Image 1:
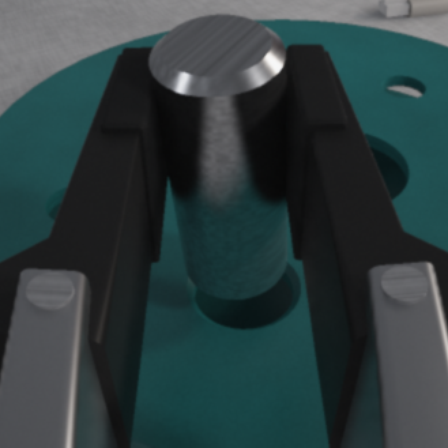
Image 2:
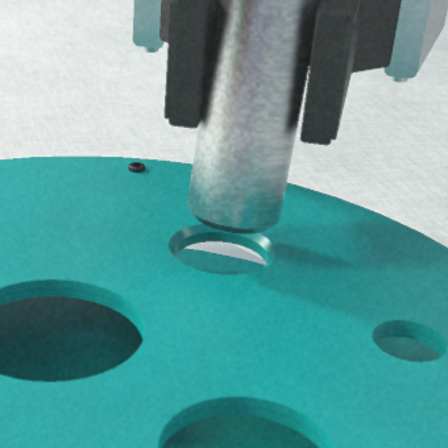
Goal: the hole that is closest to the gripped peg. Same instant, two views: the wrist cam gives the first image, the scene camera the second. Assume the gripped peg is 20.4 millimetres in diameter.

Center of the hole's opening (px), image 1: x=243, y=286
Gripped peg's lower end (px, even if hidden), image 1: x=236, y=263
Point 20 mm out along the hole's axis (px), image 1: x=244, y=215
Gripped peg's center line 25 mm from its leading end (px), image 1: x=228, y=177
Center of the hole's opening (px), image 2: x=222, y=247
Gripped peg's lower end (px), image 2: x=232, y=219
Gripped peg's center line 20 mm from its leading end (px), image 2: x=247, y=130
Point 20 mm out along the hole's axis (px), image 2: x=230, y=164
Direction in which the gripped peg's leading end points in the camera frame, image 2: [-0.14, 0.90, 0.42]
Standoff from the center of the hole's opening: 0.71 cm
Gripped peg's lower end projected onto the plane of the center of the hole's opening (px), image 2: x=229, y=248
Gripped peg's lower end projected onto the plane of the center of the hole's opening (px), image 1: x=236, y=287
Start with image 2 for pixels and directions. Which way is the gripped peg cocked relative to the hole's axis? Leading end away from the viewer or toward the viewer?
Toward
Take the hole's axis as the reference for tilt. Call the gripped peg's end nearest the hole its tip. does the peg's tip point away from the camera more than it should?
no
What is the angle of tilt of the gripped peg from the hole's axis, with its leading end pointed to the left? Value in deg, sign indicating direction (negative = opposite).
4
